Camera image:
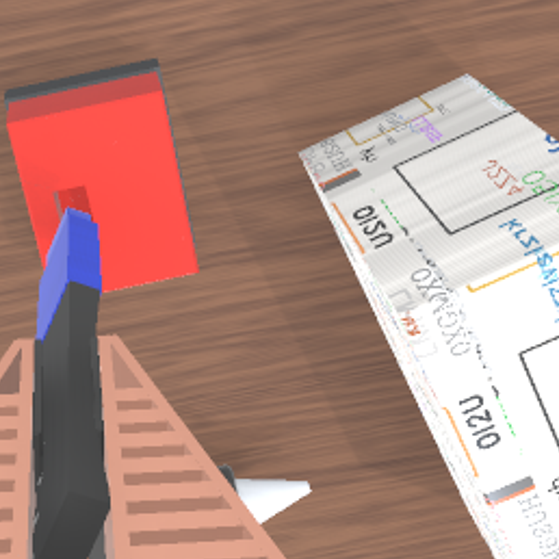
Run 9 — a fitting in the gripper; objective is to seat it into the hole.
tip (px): (68, 232)
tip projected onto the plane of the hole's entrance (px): (68, 223)
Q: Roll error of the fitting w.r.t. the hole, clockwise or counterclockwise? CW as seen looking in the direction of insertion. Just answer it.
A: clockwise
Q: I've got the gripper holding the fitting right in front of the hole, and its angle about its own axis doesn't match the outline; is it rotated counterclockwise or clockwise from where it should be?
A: It's rotated 33° clockwise from where it should be.
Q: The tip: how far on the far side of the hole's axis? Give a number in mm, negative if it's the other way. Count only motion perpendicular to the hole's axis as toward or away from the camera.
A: 1.7
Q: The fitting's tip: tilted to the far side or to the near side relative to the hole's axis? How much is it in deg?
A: 1° to the far side
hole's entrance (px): (75, 216)
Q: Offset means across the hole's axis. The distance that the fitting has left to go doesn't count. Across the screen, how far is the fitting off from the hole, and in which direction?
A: 1.6 mm to the left
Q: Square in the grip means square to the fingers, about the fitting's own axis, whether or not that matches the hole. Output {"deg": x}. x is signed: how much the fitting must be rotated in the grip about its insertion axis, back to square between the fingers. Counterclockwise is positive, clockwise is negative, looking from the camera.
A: {"deg": 22}
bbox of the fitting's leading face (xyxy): [49, 206, 88, 256]
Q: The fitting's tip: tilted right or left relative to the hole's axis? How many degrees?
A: 1° right
